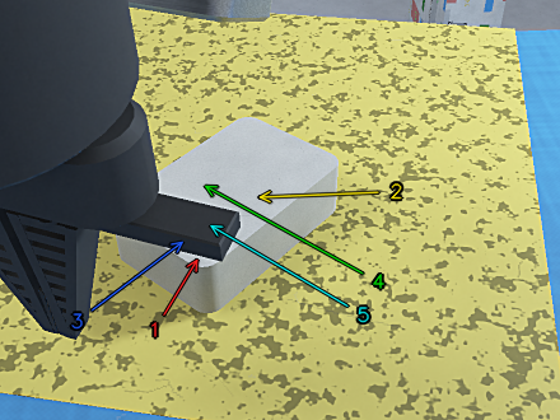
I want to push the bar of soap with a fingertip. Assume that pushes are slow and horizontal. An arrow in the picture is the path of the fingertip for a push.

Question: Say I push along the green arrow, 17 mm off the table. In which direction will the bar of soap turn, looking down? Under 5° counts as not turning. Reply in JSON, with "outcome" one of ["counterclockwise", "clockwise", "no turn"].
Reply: {"outcome": "no turn"}
